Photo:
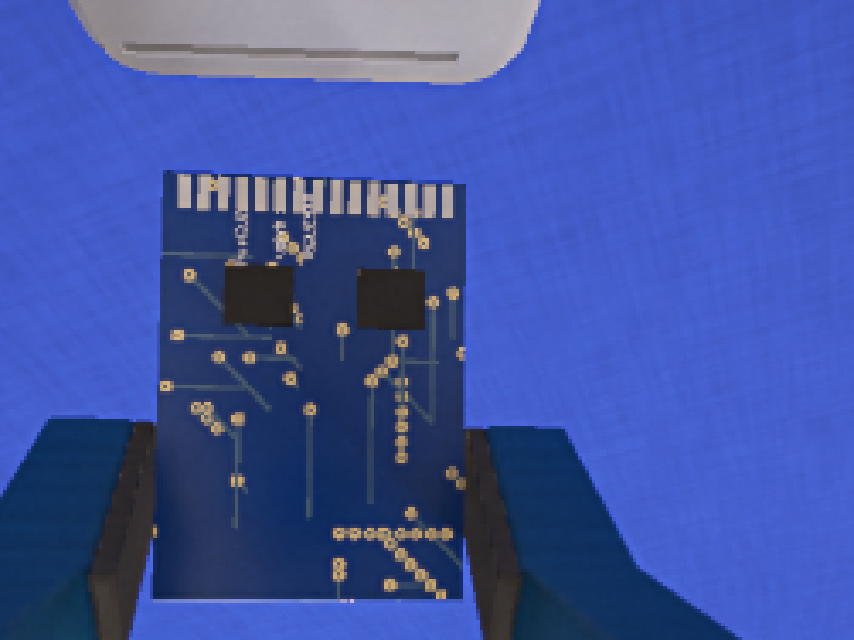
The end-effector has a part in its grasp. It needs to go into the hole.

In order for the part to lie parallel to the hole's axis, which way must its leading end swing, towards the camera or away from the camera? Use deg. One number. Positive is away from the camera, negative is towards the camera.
0.0
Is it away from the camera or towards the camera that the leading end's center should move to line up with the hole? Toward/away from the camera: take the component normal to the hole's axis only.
Towards
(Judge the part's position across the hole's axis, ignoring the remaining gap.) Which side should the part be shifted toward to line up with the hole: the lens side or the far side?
the lens side
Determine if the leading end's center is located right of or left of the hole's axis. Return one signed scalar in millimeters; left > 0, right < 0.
-2.9
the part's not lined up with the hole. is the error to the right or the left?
to the right
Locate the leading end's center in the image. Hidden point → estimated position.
(316, 179)
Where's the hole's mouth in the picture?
(290, 54)
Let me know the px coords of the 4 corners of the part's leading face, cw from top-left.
(163, 170), (465, 182), (463, 187), (165, 175)
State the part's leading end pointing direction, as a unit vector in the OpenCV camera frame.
[0.01, -1.00, 0.06]
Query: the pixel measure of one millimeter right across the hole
10.3
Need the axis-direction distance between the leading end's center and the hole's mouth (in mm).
9.1 mm
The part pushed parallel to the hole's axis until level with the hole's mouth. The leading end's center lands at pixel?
(318, 97)
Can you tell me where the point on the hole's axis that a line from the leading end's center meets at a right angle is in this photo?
(289, 144)
